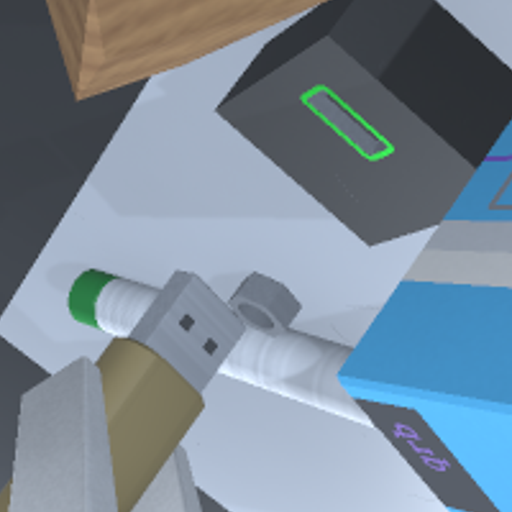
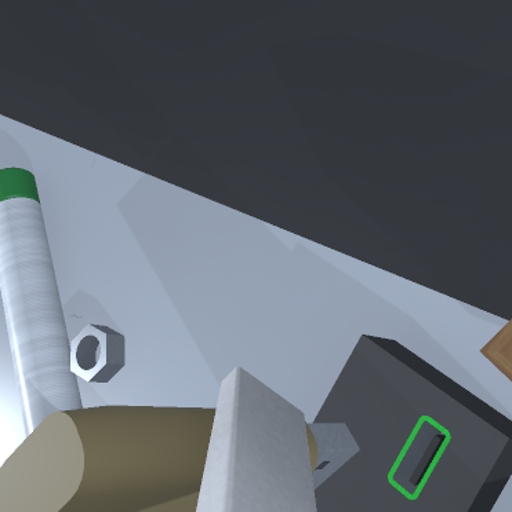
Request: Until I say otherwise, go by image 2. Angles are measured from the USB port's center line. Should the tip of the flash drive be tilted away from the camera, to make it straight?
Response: Yes
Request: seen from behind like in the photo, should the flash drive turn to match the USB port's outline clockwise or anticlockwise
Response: anticlockwise
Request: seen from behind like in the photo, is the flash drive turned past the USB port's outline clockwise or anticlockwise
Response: clockwise
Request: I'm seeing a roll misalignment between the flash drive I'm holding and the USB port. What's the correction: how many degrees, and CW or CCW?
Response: 20° CCW
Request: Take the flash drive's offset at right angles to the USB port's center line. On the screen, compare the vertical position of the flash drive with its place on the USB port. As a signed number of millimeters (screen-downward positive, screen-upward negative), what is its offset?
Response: -1.0 mm
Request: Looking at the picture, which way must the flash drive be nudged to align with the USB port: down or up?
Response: Down
